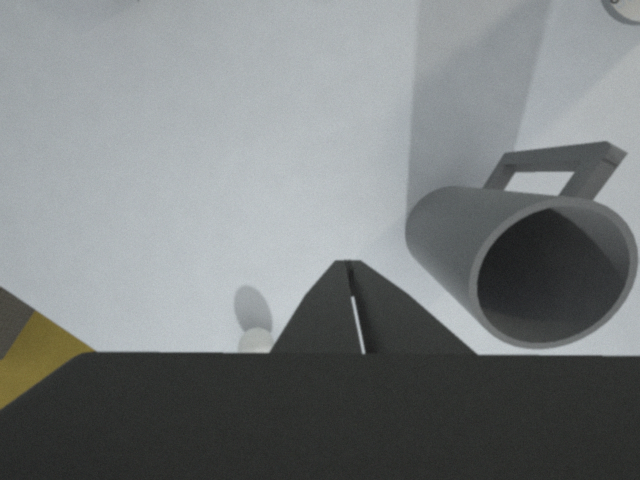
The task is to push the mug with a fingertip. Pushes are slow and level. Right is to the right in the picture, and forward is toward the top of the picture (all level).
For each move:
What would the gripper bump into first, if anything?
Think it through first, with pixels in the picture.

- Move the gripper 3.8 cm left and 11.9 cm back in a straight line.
Path of the gripper's tip: (347, 272) to (281, 448)
Height above the table: 8.8 cm to 8.8 cm
Nothing is in the way.
Answer: Nothing
